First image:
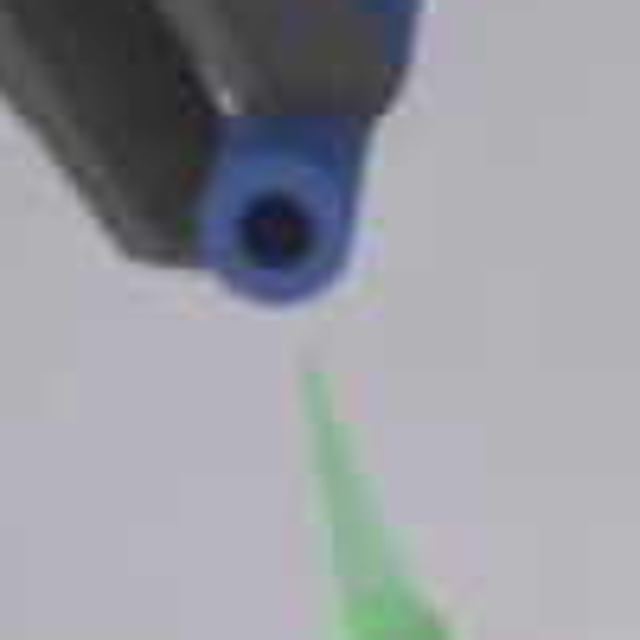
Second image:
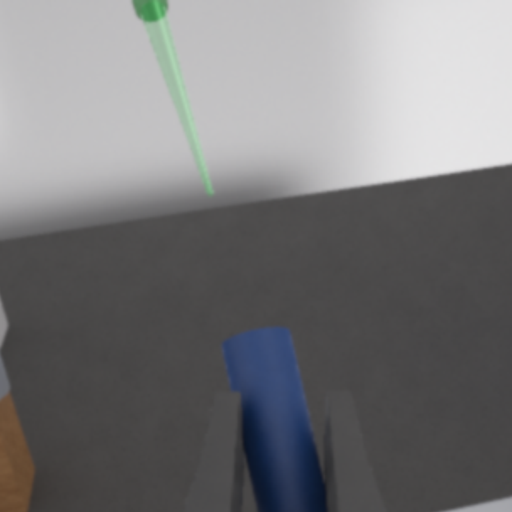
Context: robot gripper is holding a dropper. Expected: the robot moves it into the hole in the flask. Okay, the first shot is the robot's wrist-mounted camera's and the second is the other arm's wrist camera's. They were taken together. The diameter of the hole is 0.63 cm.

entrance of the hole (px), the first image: (275, 231)
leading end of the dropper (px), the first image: (305, 361)
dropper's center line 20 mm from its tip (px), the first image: (336, 473)
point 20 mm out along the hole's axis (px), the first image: (253, 316)
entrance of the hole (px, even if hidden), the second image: (255, 338)
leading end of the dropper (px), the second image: (210, 194)
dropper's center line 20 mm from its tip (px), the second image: (183, 109)
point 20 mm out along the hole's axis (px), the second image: (232, 232)
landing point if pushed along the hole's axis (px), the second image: (243, 346)
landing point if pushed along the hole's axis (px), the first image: (331, 231)
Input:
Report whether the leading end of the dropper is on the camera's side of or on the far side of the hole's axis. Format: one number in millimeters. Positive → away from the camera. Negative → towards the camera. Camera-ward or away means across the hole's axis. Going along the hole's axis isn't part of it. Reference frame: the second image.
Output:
3.7
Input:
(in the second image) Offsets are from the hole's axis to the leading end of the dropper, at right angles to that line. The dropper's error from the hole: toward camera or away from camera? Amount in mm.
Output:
Away from camera, 3.7 mm.
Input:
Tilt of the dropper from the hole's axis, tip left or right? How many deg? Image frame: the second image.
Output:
5° right
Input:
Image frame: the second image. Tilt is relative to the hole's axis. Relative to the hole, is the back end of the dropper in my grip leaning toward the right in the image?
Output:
No
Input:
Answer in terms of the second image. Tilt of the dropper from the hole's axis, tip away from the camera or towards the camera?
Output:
towards
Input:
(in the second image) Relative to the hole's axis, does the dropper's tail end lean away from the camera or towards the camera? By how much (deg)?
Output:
8° away
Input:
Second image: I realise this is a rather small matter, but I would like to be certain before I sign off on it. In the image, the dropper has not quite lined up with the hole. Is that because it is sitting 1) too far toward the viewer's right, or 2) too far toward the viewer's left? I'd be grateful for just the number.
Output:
2
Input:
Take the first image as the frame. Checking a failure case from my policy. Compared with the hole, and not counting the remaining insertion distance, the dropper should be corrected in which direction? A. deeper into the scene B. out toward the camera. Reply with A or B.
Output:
A
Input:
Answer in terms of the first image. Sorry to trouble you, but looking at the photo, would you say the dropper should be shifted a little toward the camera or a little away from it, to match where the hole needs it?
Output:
away
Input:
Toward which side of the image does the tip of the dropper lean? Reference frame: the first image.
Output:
Left
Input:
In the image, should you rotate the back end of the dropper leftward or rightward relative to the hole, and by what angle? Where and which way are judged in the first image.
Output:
Leftward, 9°
